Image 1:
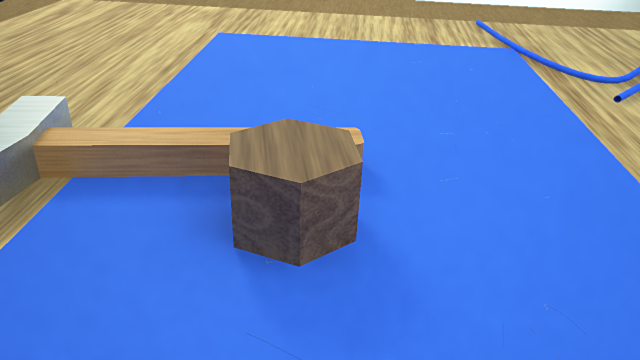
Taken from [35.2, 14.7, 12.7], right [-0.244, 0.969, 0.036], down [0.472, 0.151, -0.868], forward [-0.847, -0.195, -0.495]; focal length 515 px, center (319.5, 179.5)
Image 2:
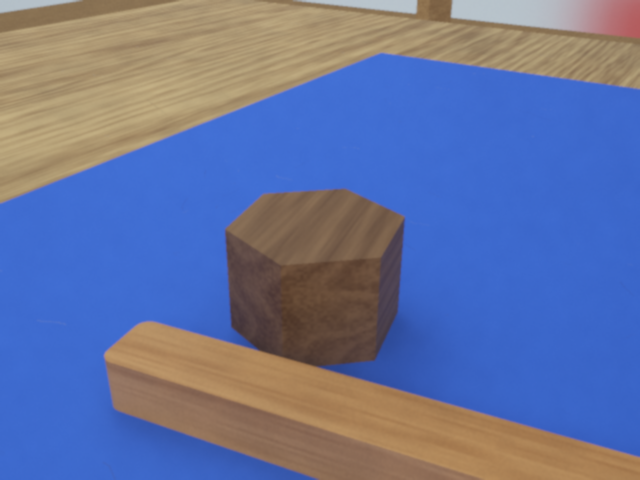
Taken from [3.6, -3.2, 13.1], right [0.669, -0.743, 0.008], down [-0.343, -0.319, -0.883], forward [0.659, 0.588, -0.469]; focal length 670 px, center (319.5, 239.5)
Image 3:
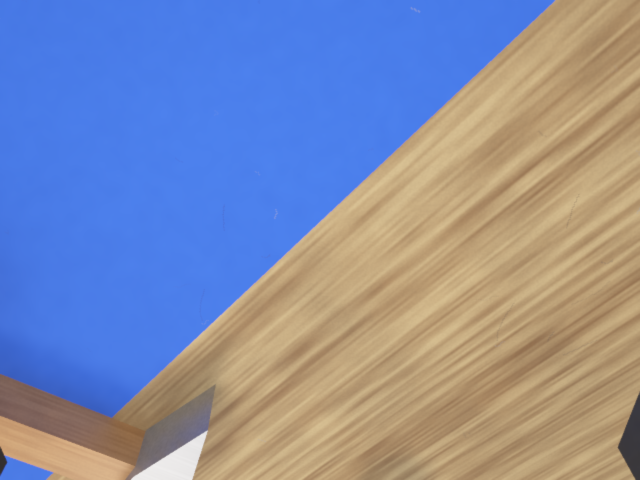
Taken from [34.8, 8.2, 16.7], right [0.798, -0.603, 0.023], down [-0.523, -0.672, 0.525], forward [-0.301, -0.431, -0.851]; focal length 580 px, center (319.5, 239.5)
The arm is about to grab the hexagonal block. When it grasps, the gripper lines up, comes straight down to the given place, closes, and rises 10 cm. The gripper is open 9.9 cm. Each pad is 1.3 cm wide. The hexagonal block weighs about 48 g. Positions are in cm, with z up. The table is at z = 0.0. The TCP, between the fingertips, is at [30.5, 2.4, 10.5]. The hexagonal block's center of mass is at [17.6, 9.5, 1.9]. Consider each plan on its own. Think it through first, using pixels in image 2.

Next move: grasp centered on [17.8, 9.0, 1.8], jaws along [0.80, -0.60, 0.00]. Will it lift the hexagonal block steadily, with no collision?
Open fingertips: [176, 292] and [473, 263]
Their height above the table: 1.8 cm
Way in: clear.
The fingers overlap it by 1.9 cm from their tips.
Width at the pads: 5.7 cm
Once gripped, the pads press on it head-on.
Weight: about 48 g
Center of mass: [316, 273], 0.3 cm horizontally from the middle of where it's gripped
The pads can hold that.
Answer: Yes

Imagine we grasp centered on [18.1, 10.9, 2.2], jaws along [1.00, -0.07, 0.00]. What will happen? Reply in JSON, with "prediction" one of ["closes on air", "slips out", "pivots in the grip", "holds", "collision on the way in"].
Open fingertips: [173, 299] and [390, 204]
Their height above the table: 2.2 cm
Way in: clear.
The fingers overlap it by 1.5 cm from their tips.
Width at the pads: 5.0 cm
Once gripped, the pads press on it head-on.
Weight: about 48 g
Center of mass: [316, 273], 1.4 cm horizontally from the middle of where it's gripped
The pads can hold that.
Answer: {"prediction": "holds"}

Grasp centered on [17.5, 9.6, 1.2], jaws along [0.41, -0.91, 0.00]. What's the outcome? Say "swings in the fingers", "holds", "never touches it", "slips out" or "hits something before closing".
Open fingertips: [179, 267] and [463, 317]
Their height above the table: 1.2 cm
Way in: clear.
The fingers overlap it by 2.5 cm from their tips.
Width at the pads: 4.9 cm
Once gripped, the pads press on it head-on.
Weight: about 48 g
Center of mass: [316, 273], 0.1 cm horizontally from the middle of where it's gripped
The pads can hold that.
Answer: holds
